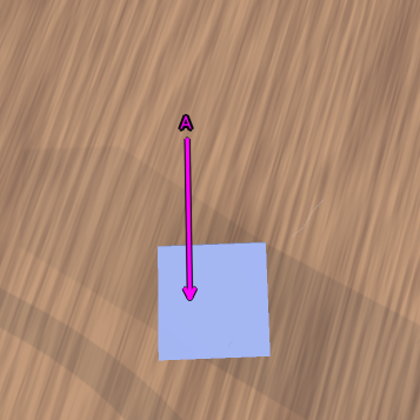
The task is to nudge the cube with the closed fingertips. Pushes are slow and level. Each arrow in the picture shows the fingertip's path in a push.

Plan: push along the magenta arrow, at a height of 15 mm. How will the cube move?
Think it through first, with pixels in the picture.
The push goes from [187, 139] to [189, 298].
In the picture, it goes mostly down.
The center of mass is at [216, 295].
The push's line passes left of the center of mass.
Pushing down, left of the center of mass, turns it counterclockwise.
Answer: It slides, and turns counterclockwise by about 45° (seen from above).
